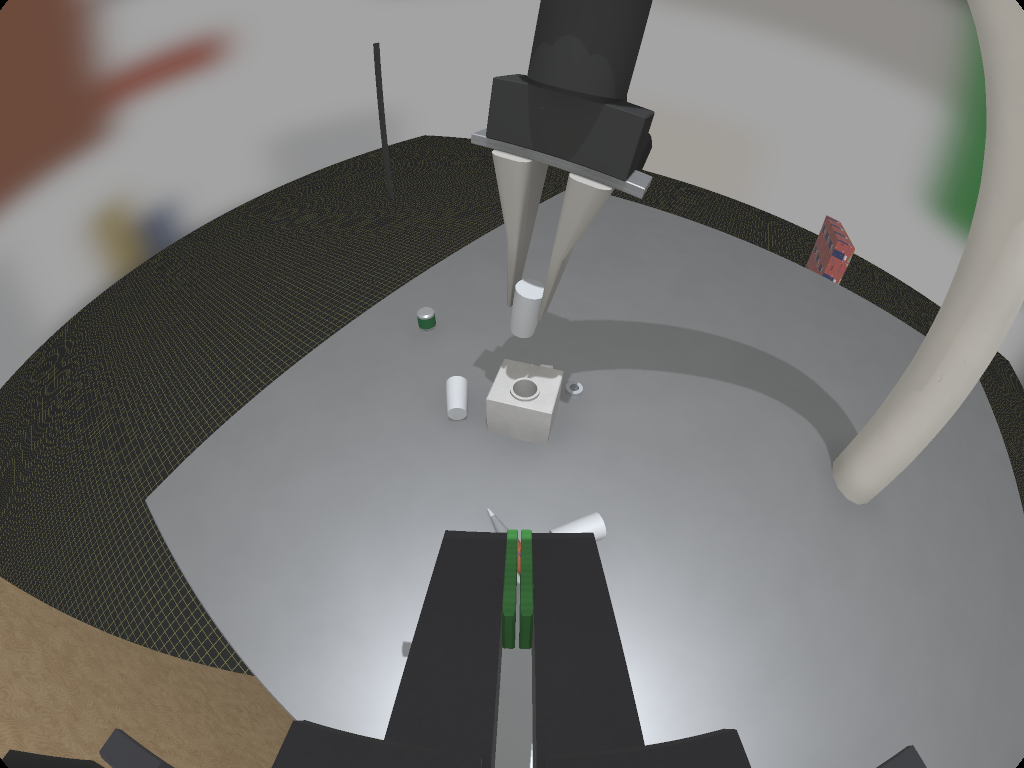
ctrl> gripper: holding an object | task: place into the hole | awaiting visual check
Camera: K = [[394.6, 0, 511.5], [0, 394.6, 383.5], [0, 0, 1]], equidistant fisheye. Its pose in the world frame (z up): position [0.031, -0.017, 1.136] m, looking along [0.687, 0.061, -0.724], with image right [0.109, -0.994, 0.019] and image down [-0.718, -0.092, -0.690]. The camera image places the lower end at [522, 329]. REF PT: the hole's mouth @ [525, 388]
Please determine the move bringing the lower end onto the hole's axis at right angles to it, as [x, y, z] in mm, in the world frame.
[-1.5, -4.6, 0.0]
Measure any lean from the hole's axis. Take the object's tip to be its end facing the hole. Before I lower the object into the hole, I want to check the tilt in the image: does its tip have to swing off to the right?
Yes
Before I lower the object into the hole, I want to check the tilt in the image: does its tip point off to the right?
No
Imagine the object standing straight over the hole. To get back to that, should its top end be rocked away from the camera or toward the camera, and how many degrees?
Away from the camera, 6 degrees.
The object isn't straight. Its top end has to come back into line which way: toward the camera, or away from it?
away
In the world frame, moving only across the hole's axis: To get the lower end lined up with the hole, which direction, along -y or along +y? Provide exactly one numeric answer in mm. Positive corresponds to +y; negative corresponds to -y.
-4.6
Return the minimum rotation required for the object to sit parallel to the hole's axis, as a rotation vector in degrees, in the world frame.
[-7, 5, 0]
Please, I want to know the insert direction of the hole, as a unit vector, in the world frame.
[0.00, 0.00, -1.00]
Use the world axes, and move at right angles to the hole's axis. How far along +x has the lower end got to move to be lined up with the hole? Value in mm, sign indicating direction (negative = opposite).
-1.5
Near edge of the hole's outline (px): [524, 397]
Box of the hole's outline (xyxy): [512, 379, 537, 397]
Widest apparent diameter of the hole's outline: 24 px
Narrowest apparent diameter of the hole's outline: 18 px
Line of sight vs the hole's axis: 43°
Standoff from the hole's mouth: 58.9 mm
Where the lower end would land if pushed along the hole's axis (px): [519, 386]
